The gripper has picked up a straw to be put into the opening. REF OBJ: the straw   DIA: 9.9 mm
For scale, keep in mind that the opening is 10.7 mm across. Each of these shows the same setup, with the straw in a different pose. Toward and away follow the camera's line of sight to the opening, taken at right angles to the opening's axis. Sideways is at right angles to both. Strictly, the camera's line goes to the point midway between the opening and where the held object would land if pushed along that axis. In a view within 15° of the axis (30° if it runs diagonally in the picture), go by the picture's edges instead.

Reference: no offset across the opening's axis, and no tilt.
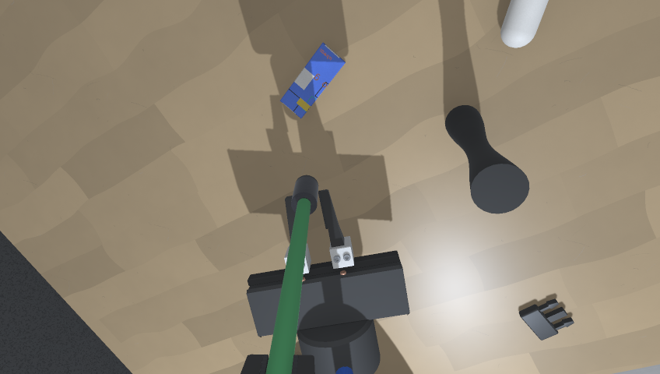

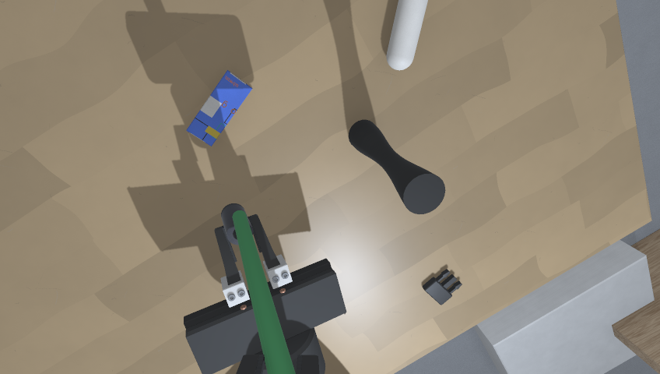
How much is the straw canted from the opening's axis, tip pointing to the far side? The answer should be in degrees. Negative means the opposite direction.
3

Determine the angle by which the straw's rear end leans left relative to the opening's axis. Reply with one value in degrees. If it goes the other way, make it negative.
3

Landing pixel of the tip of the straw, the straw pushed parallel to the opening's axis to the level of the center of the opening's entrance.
(239, 216)

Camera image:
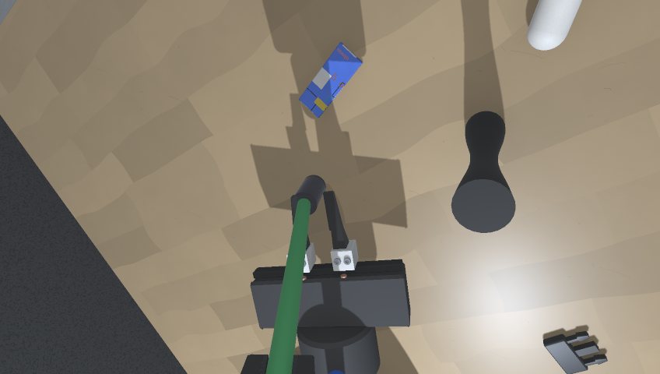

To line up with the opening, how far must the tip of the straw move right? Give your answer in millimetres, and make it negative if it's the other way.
0

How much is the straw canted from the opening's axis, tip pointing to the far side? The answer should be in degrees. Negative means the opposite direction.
5

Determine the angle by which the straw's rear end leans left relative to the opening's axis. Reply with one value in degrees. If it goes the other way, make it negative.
-9

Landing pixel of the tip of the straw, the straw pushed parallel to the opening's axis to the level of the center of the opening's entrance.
(304, 203)

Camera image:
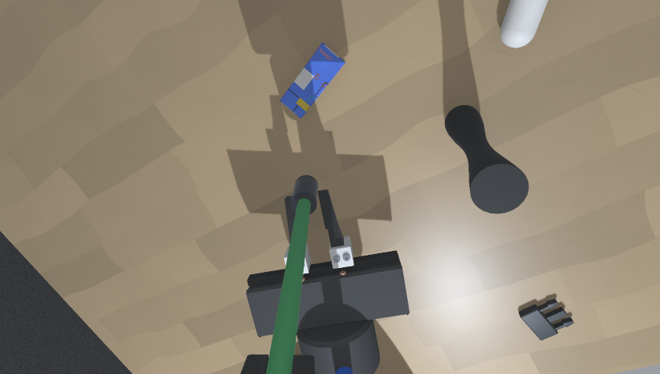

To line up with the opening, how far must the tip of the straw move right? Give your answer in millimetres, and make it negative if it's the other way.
0

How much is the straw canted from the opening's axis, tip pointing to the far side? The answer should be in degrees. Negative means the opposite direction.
0

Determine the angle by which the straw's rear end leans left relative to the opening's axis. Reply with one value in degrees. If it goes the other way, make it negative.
0

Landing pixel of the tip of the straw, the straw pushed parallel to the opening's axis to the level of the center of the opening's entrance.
(304, 204)

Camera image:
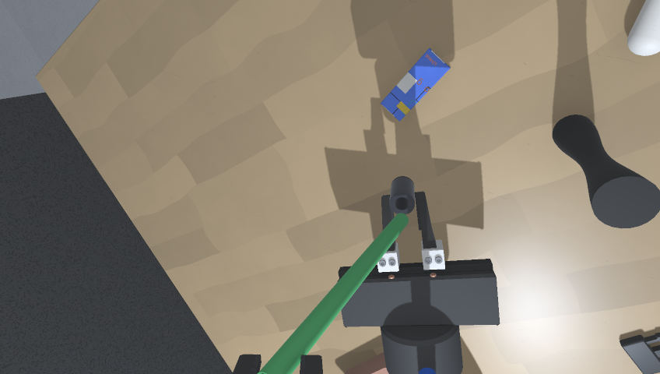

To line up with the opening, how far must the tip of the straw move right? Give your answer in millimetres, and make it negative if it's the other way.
0

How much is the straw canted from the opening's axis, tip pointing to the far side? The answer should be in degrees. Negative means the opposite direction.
2

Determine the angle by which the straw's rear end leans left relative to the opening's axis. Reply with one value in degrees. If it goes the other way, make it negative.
18

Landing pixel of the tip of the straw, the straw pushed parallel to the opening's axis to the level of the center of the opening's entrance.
(402, 203)
